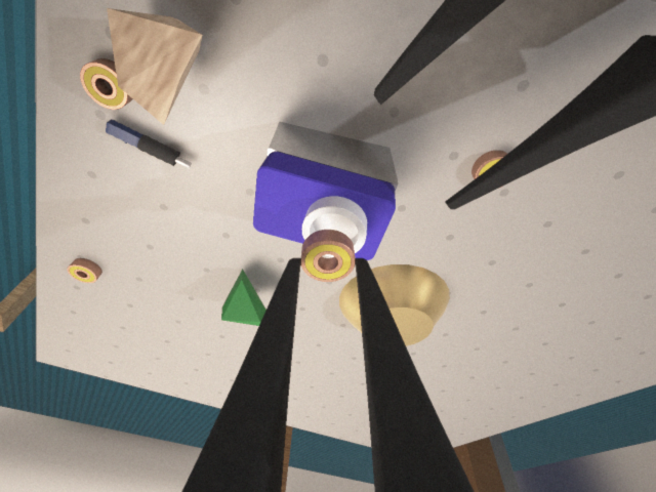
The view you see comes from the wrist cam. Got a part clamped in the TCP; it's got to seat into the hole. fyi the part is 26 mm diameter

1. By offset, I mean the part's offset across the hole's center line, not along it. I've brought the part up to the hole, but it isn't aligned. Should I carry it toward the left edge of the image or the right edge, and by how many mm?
The right edge, 1.0 mm
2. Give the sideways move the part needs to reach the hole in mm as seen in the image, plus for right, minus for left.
+1.0 mm
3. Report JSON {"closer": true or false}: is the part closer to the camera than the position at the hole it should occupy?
{"closer": true}
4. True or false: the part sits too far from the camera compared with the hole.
False
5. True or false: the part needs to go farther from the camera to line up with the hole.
True
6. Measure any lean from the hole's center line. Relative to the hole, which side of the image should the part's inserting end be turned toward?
Right
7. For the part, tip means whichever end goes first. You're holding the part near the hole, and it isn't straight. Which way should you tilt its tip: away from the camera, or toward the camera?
toward
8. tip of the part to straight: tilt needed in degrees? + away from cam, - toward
-4°
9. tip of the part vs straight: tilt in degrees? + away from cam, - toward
+4°
